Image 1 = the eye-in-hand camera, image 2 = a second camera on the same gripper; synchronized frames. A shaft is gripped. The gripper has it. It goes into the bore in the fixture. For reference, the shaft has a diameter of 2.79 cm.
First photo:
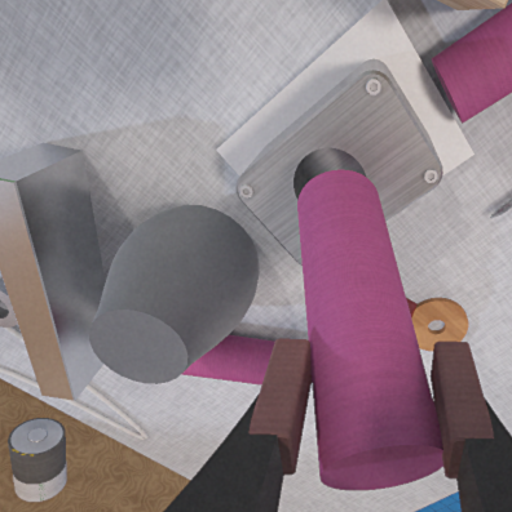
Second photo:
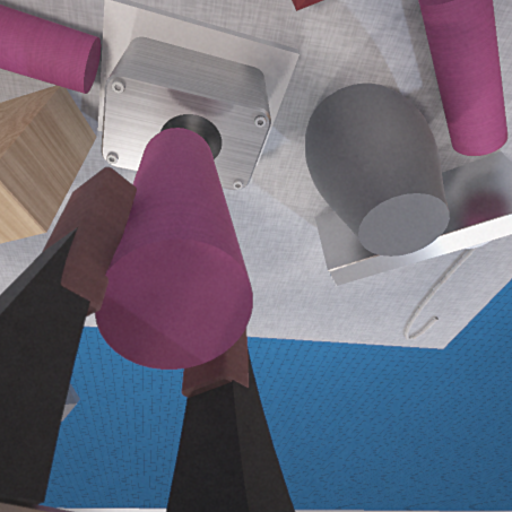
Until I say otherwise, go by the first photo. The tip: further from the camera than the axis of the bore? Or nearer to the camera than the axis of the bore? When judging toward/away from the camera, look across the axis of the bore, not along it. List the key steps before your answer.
The first photo: tip at (338, 205), bore at (330, 186)
The second photo: tip at (178, 162), bore at (190, 142)
Let g be the gap along the axis, d the offset away from the first photo's camera, and s the offset to the right in the first photo
s ≈ 4.4 mm
In the first photo it looks 5.2 mm out along the axis: 0.32 g + 0.95 d - 0.04 s = 5.2
In the second photo it looks 8.8 mm out along the axis: 0.55 g - 0.48 d - 0.68 s = 8.8
Solving: g = 20.4 mm, d = -1.2 mm
Final answer: Nearer
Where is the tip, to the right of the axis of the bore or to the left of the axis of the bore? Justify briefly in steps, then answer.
Tip at (338, 205), bore at (330, 186)
Gap along the axis ≈ 20.5 mm
Pushed straight in, it lands at (342, 186)
Its miss has a component of 11.8 px to the right
Scale that way ≈ 2.67 px/mm
Offset = 11.8 / 2.67 = 4.4 mm
Final answer: Right
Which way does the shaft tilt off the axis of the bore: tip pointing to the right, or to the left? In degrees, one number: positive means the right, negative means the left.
-14
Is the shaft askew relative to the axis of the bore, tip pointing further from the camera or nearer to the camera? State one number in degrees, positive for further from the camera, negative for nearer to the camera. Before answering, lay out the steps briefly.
Tip at (338, 205)
50 mm back along its center line: (359, 322)
If it were straight, that would be at (324, 279)
The difference has a component of 40.4 px further from the camera
At about 3.26 px/mm, that's 40.4 / 3.26 = 12.4 mm
Its rear end leans asin(12.4 / 50) = 14° that way, so its tip points nearer to the camera
Final answer: -14
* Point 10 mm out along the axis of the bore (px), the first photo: (328, 195)
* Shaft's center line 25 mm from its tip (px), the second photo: (177, 183)
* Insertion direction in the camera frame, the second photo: [-0.02, -0.63, 0.77]
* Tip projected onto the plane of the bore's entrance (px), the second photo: (183, 135)
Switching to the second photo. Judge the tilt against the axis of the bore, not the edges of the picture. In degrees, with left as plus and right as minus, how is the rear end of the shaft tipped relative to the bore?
-3°
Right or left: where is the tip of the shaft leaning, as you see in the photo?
left
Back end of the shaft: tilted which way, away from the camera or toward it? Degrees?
Toward the camera, 20°
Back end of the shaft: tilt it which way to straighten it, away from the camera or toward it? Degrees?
Away from the camera, 20°
